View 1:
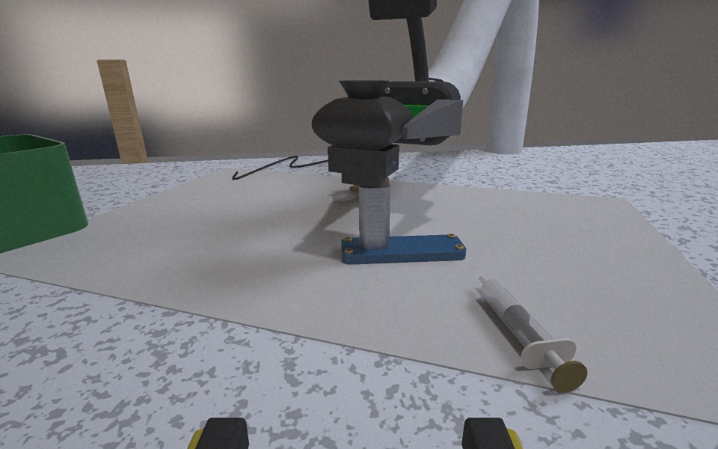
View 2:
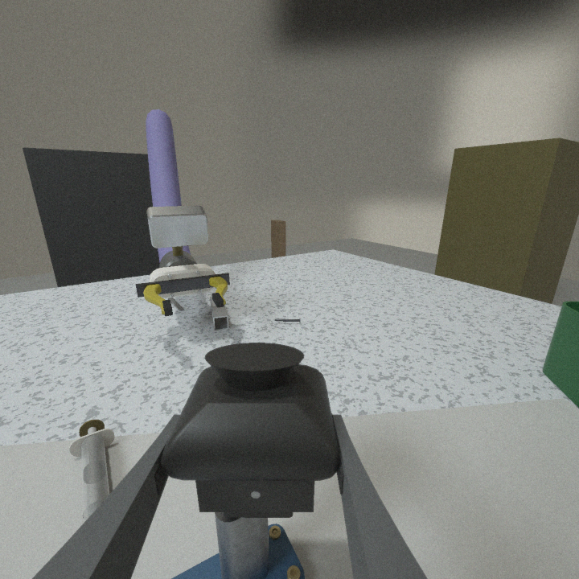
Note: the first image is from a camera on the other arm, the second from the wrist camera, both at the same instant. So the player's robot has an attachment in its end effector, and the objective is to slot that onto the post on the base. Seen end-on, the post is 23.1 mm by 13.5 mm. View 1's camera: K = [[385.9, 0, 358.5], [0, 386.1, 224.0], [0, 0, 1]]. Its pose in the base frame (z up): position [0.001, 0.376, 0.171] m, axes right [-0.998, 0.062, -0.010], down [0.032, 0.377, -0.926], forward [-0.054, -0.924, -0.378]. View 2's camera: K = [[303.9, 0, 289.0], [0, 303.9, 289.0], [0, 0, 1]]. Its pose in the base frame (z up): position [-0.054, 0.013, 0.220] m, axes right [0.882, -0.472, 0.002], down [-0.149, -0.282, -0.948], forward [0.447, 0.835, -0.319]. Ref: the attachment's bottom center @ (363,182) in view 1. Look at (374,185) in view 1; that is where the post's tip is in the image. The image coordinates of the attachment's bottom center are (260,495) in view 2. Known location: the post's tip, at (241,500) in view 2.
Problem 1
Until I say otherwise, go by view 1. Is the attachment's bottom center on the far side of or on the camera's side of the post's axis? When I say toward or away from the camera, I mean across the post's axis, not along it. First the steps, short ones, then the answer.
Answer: View 1: bottom at (363,182), post at (374,185)
View 2: bottom at (260,495), post at (241,500)
Let g be the gap along the axis, d the offset away from view 1's camera, and s the offset to the right in view 1
s ≈ -7.8 mm
In view 1 it looks 2.4 mm out along the axis: 0.96 g + 0.28 d = 2.4
In view 2 it looks 0.3 mm out along the axis: 0.6 g - 0.78 d - 0.15 s = 0.3
Solving: g = 1.8 mm, d = 2.5 mm
Answer: far side

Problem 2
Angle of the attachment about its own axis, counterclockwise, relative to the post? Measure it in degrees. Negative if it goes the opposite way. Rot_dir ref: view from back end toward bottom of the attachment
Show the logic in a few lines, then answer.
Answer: Across its bottom, its midline runs from (346,180) to (382,184)
Matched to the post, that would run from (344,182) to (383,181)
So it's rolled about 28° clockwise
Answer: -28

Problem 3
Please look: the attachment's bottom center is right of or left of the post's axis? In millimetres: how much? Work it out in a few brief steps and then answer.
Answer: Bottom at (363,182), post at (374,185)
Gap along the axis ≈ 1.8 mm
Pushed straight on, it lands at (363,184)
Its miss has a component of 10.7 px left
Scale that way ≈ 1.38 px/mm
Offset = 10.7 / 1.38 = 7.8 mm
Answer: left, 7.8 mm
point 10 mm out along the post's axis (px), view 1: (374,171)
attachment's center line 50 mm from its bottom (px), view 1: (363,110)
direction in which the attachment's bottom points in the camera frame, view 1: [0.01, 0.93, 0.38]
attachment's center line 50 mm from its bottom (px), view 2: (256,400)
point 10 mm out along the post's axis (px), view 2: (240,483)
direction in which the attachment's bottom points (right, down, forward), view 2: [0.00, 0.95, 0.32]
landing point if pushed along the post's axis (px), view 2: (260,499)
